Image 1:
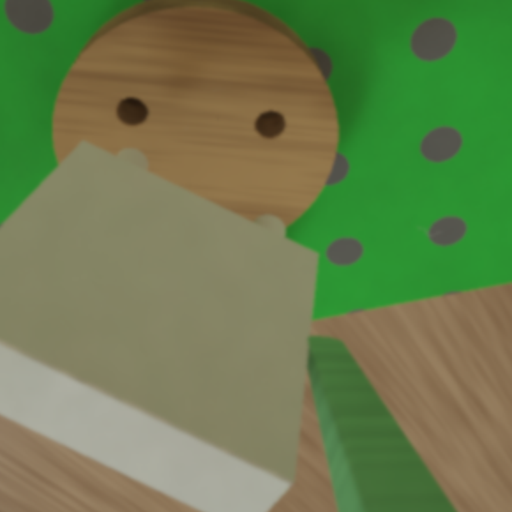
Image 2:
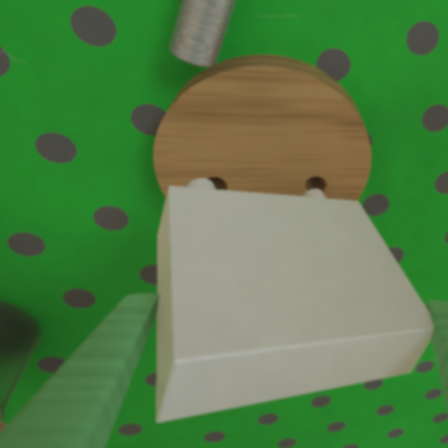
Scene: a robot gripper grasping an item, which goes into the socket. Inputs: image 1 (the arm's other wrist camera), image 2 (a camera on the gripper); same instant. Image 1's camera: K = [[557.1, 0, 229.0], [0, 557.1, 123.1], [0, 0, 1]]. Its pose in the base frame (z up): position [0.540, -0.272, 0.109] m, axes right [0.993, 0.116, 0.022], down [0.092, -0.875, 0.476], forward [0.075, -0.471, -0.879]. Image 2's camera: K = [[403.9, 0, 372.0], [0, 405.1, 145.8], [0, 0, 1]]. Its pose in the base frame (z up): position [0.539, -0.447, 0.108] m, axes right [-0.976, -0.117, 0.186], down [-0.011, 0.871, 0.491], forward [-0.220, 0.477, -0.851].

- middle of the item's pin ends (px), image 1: (201, 194)
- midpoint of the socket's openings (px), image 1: (202, 118)
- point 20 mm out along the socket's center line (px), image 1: (200, 154)
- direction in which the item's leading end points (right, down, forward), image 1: [0.21, -0.43, 0.88]
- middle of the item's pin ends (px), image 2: (260, 193)
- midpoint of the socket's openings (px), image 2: (266, 186)
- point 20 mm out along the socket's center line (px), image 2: (264, 217)
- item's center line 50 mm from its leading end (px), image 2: (297, 305)
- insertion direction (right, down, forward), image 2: [-0.19, -0.49, 0.85]
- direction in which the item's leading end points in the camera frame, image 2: [-0.41, -0.49, 0.77]
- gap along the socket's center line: 20.9 mm
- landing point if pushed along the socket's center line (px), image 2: (263, 162)
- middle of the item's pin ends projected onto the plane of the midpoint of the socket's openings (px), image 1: (202, 153)
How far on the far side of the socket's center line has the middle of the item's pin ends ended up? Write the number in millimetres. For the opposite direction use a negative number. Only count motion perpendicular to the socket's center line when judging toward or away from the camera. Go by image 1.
11.6
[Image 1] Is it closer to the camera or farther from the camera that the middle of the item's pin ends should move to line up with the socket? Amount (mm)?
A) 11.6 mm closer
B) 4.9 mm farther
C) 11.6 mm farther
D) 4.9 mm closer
A
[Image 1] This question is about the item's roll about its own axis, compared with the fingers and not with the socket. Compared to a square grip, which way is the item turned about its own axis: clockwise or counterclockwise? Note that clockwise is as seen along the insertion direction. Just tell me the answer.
clockwise
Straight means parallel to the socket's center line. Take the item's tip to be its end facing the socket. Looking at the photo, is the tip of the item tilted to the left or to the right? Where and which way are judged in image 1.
To the right.
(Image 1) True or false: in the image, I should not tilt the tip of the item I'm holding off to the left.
False
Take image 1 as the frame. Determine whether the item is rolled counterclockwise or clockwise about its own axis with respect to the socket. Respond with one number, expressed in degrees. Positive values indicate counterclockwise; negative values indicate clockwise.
-16.1
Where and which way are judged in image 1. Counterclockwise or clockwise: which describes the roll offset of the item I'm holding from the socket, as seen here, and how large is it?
Clockwise, 16.1°.
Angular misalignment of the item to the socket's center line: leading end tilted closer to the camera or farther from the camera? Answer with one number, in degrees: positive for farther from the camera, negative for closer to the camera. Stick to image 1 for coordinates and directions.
1.4
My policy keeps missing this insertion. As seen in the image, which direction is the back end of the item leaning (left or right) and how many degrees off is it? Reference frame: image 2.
Right, 13.4 degrees
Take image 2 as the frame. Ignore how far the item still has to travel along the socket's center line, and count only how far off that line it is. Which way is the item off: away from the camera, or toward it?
toward
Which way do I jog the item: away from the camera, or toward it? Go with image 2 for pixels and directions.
away
